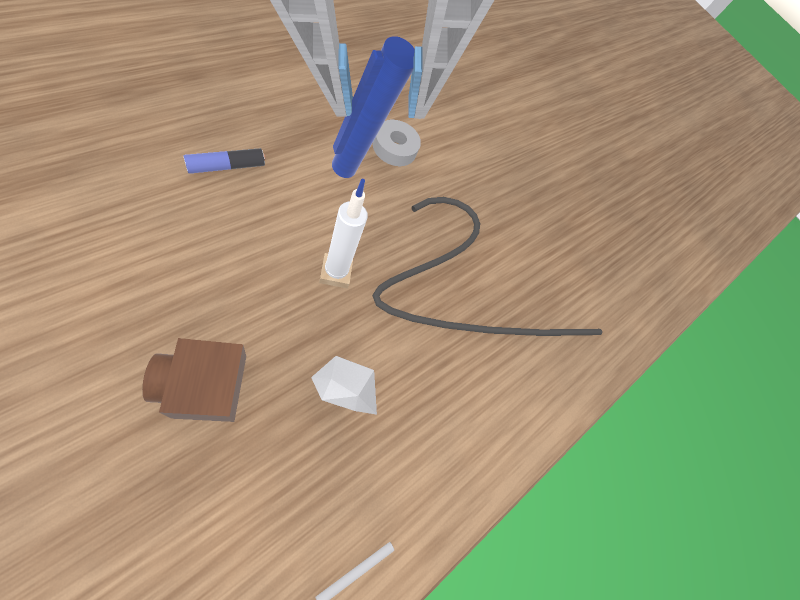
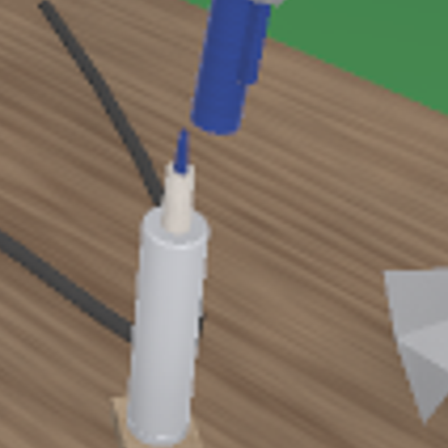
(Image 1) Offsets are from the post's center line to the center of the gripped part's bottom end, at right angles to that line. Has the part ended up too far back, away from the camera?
No

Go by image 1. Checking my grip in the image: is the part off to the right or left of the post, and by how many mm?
Left, 8.4 mm

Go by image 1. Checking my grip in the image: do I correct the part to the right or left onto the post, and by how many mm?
Right, 8.4 mm

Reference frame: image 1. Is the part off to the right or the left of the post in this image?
The left

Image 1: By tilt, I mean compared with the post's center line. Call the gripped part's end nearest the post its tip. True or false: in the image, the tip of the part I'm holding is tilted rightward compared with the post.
False

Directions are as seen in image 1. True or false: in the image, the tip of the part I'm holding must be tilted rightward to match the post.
True

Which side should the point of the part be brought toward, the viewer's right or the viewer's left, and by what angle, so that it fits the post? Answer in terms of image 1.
The viewer's right, 8°

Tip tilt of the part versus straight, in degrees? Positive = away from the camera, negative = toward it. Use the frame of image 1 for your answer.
+7°

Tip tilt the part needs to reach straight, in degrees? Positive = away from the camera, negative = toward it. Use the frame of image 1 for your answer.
-7°

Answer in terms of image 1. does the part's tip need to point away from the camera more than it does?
no
